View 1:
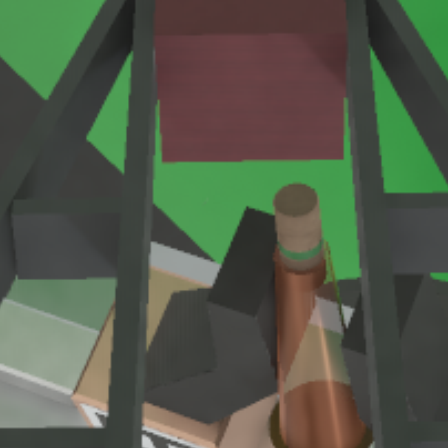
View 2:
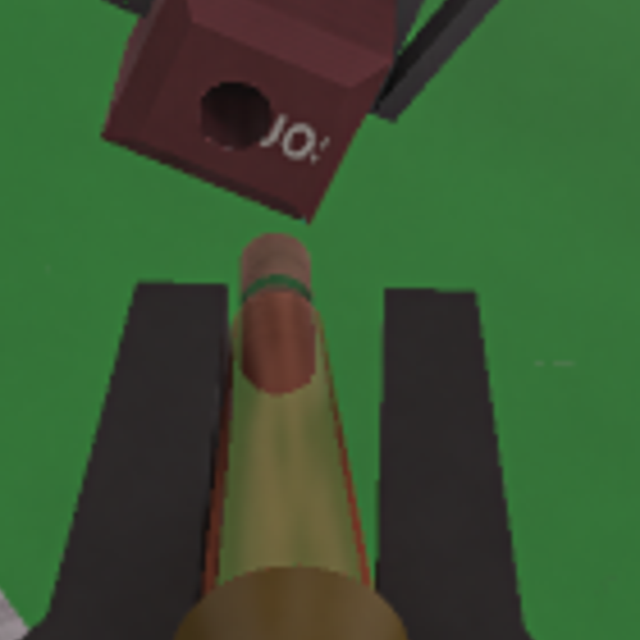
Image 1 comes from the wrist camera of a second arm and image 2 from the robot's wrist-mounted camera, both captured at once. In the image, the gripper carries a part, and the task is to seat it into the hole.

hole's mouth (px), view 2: (234, 116)
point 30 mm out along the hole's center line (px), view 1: (251, 337)
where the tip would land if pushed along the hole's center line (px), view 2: (286, 159)
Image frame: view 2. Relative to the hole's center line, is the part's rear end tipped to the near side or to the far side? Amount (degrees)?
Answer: far side, 1 deg
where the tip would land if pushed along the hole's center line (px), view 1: (296, 102)
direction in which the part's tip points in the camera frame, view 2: [-0.04, -0.40, 0.91]
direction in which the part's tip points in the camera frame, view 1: [-0.10, -0.73, -0.68]
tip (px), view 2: (274, 261)
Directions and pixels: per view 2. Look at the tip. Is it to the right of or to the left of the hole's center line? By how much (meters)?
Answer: right, 0.0035 m
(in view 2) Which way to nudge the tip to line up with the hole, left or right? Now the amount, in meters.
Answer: left, 0.0035 m
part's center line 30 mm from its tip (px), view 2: (288, 612)
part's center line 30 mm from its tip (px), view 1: (320, 404)
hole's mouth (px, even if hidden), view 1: (246, 114)
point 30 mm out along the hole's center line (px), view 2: (188, 391)
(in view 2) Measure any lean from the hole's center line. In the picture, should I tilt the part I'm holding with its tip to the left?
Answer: No
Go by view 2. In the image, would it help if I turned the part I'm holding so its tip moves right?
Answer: Yes
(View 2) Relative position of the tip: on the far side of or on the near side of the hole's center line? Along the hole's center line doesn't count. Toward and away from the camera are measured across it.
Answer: far side
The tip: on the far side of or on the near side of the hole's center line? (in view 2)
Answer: far side
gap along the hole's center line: 0.0123 m
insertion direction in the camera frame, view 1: [-0.02, -0.72, -0.69]
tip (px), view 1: (295, 199)
